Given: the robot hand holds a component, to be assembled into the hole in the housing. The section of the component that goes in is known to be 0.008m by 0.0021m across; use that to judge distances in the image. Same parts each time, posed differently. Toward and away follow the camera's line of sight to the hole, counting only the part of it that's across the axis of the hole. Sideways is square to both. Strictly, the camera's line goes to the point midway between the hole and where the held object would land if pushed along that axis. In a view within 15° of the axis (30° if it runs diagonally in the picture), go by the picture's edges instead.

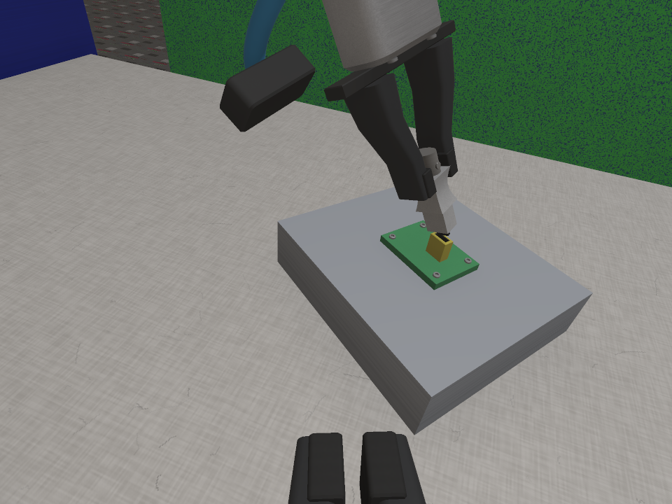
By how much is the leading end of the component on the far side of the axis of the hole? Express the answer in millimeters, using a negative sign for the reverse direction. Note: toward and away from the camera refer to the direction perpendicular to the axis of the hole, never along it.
-0.4

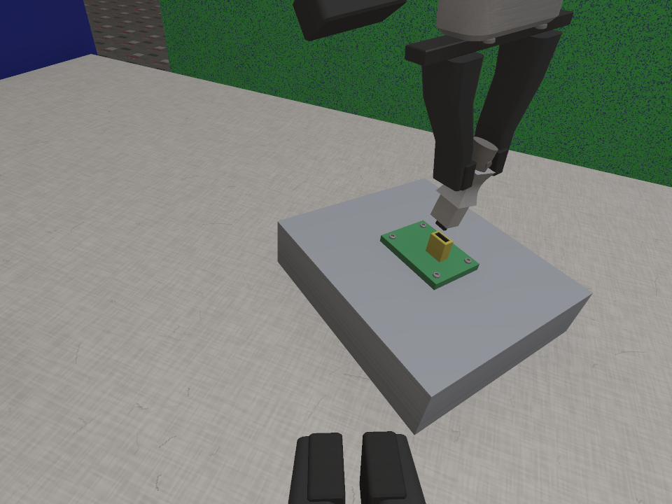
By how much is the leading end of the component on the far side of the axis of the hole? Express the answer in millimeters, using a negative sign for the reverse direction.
-3.4
